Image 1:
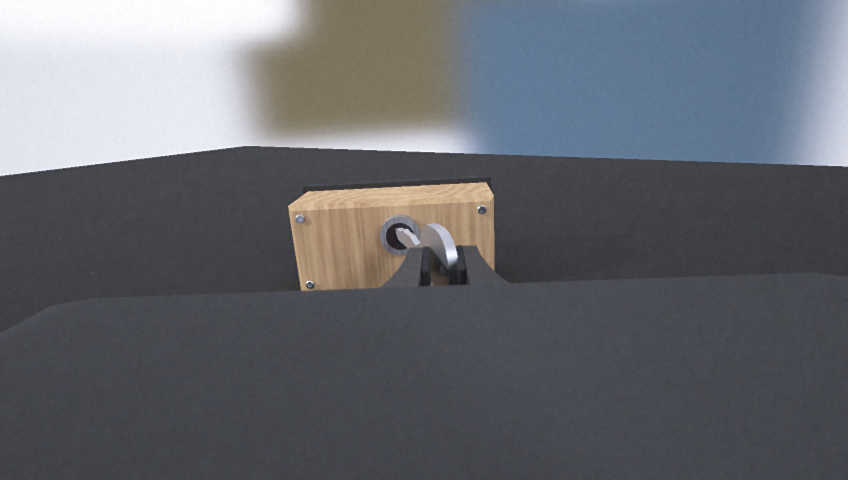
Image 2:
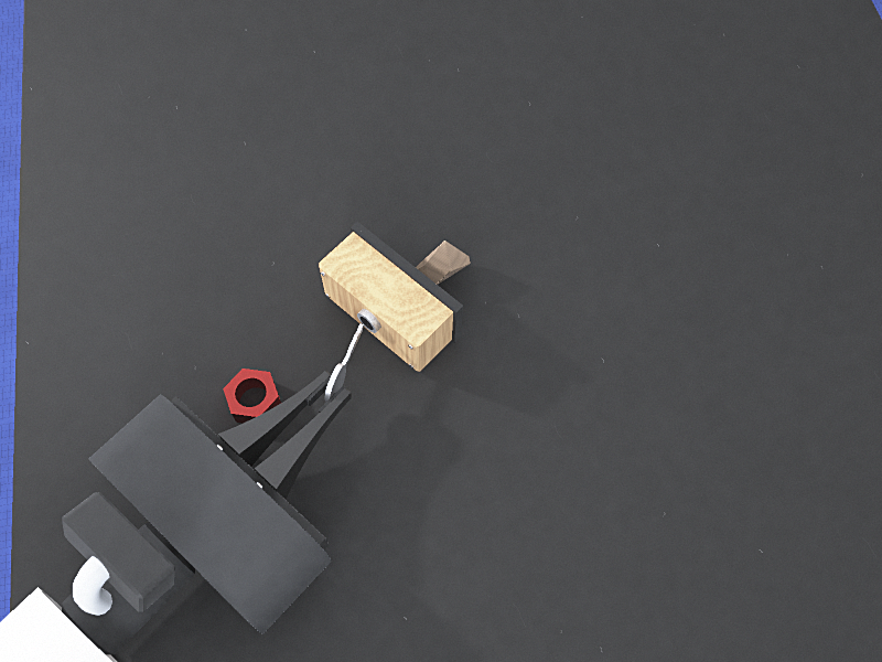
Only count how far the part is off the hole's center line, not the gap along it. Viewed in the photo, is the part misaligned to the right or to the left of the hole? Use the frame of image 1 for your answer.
Left
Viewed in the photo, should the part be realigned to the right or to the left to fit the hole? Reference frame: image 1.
Right
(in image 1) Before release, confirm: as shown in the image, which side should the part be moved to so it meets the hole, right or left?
Right
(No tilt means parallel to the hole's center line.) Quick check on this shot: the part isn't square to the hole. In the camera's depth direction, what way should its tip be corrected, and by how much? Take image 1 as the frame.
Toward the camera, 7.2°
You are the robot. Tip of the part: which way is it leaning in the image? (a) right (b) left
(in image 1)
b
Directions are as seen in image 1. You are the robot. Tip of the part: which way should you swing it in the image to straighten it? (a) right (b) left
a
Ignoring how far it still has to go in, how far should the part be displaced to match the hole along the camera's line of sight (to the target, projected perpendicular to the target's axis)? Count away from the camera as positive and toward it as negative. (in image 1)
+3.8 mm
